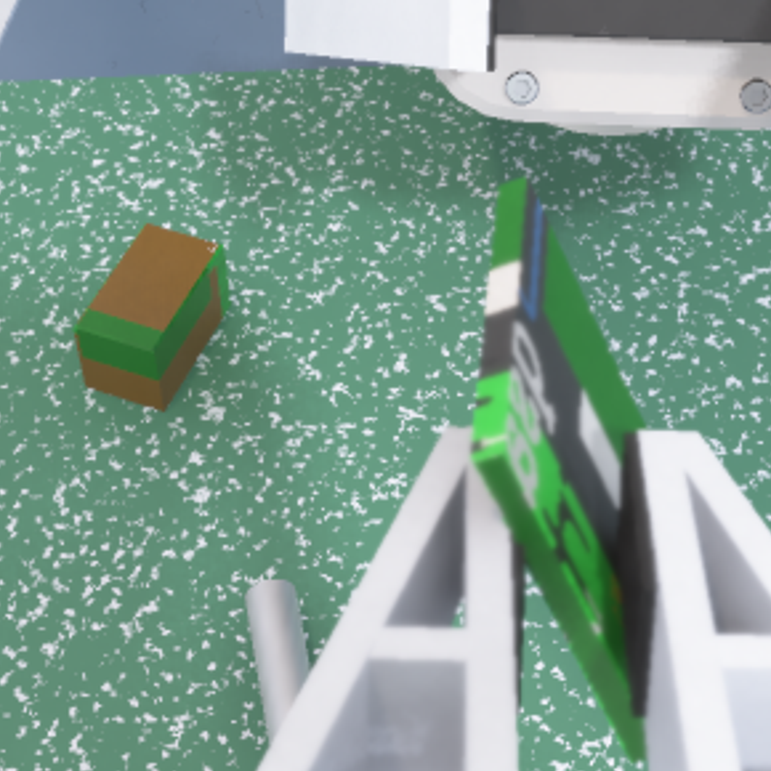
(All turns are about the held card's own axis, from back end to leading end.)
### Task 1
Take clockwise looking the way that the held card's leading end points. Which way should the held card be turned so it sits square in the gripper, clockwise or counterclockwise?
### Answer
clockwise
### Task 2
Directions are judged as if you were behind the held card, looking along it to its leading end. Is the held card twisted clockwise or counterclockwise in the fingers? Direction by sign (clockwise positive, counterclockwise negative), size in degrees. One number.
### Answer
-25
